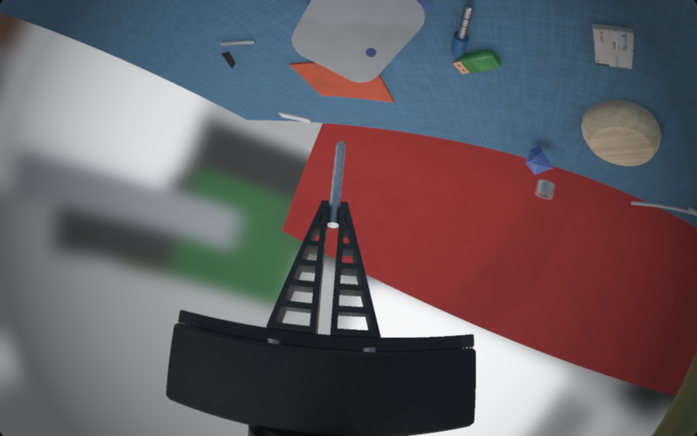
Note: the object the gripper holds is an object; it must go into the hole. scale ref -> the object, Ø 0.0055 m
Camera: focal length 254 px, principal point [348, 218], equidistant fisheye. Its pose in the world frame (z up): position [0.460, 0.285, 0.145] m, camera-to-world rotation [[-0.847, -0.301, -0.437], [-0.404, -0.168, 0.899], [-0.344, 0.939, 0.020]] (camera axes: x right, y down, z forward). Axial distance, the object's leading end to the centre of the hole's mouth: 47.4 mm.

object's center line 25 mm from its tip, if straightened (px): [338, 173]
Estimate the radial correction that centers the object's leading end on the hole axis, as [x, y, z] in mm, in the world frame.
[6.8, -33.8, -23.2]
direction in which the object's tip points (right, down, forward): [0.05, -0.87, 0.49]
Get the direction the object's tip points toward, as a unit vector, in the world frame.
[0.00, 0.57, -0.82]
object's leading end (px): [341, 142]
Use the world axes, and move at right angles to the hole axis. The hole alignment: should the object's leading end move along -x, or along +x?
+x
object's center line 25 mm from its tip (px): [338, 173]
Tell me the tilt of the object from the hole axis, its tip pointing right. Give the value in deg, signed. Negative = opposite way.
0
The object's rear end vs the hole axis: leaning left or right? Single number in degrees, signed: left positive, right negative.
0
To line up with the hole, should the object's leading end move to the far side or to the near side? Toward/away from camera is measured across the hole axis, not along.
near side
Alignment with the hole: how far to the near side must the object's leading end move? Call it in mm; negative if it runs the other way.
39
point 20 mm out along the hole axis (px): [371, 65]
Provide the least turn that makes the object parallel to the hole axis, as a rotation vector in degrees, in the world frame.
[0, 0, 0]
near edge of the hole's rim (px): [371, 47]
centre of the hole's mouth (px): [371, 52]
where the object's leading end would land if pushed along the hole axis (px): [346, 98]
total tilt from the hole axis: 0°
